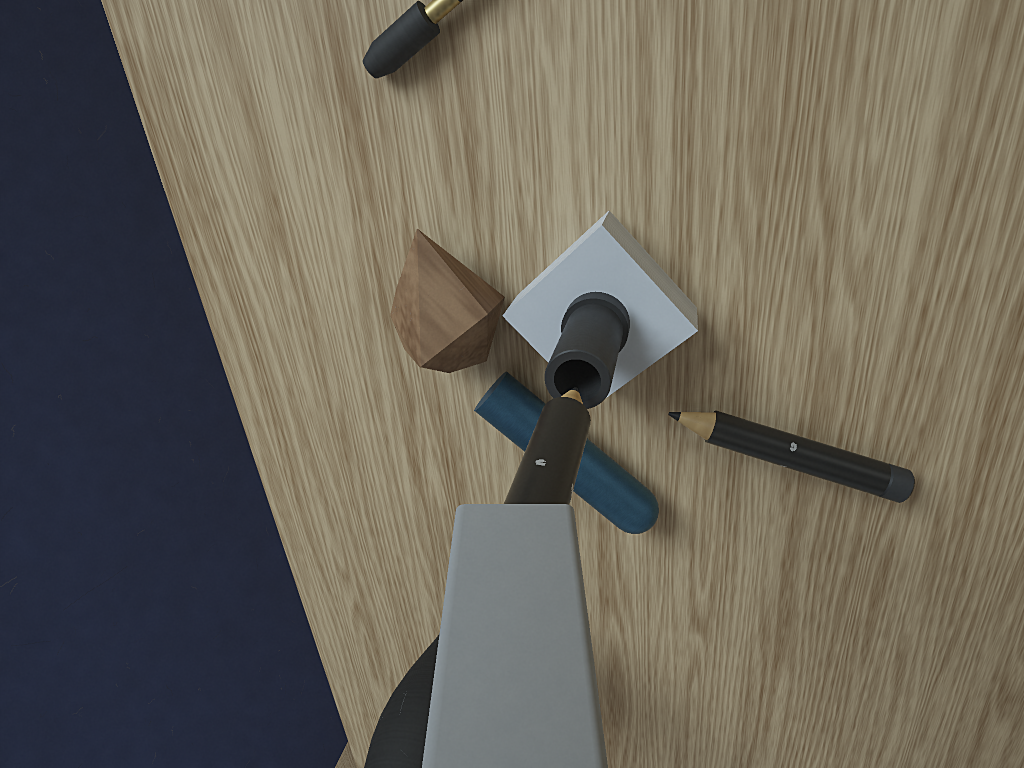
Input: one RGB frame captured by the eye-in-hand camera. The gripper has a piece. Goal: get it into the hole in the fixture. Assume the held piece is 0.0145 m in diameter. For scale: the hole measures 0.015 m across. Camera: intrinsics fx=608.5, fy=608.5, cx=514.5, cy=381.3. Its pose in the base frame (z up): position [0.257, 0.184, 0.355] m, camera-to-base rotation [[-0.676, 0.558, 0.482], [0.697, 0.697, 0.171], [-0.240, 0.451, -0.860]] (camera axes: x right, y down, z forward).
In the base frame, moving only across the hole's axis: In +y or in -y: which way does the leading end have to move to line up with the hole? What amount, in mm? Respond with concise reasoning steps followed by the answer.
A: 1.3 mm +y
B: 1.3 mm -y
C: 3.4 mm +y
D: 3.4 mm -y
Move right ≈ -0.3 mm, along [-0.51, 0.86, 0.00]
Move away from the camera ≈ -2.0 mm, along [0.86, 0.51, 0.00]
y: -0.3 × 0.86 + -2.0 × 0.51 = -1.3 mm
Answer: B

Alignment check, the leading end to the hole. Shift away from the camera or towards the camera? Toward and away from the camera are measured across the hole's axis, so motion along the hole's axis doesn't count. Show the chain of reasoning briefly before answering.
Leading end at [575, 389], hole at [577, 380]
Gap along the axis ≈ 1.8 mm
Pushed straight in, it lands at [576, 386]
Its miss has a component of 5.7 px away from the camera
Scale that way ≈ 2.78 px/mm
Offset = 5.7 / 2.78 = 2.1 mm
Answer: towards

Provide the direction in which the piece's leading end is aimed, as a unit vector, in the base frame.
[0.00, 0.00, -1.00]

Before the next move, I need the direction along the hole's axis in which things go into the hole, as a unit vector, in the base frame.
[0.00, 0.00, -1.00]

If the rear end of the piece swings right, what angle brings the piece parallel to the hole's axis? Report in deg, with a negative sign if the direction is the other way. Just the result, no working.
0
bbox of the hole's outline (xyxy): [554, 359, 601, 401]
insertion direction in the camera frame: [0.24, -0.45, 0.86]
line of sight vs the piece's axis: 29°
